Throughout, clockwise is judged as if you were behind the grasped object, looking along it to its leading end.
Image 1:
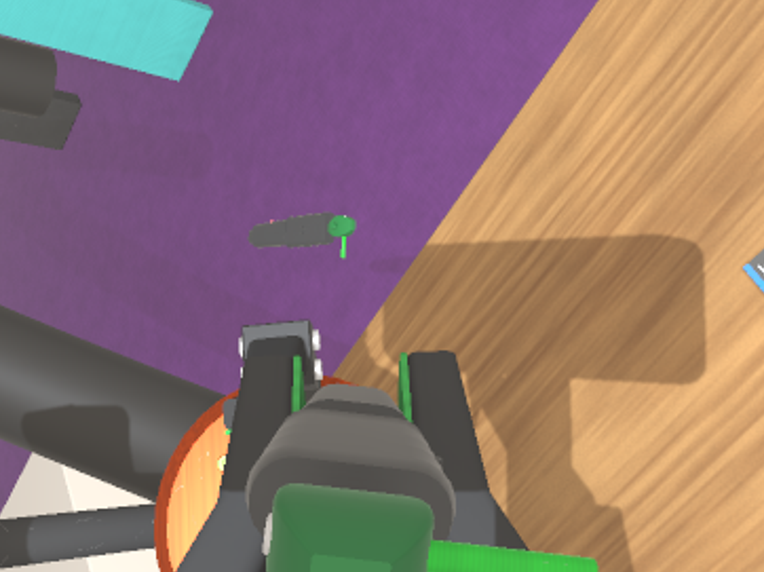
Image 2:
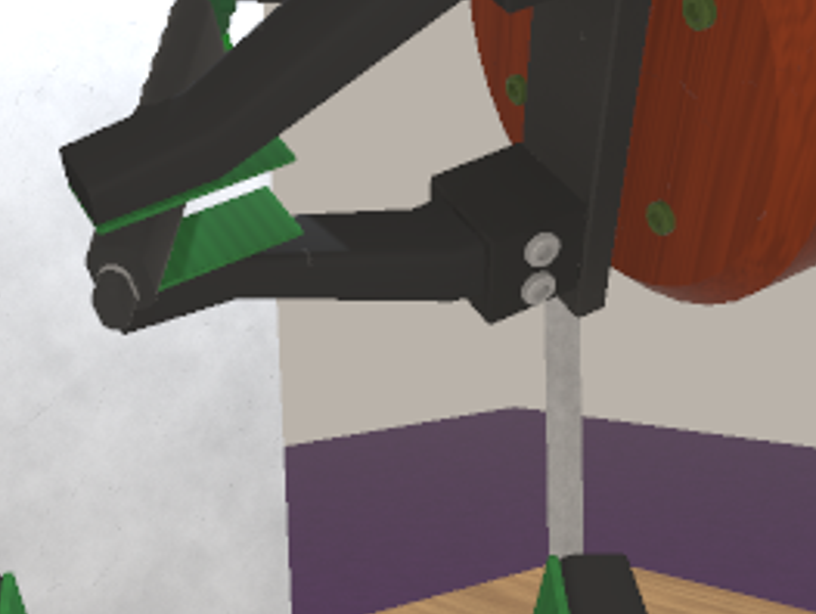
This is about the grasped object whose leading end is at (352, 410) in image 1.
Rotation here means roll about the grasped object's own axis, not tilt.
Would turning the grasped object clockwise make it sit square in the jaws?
No
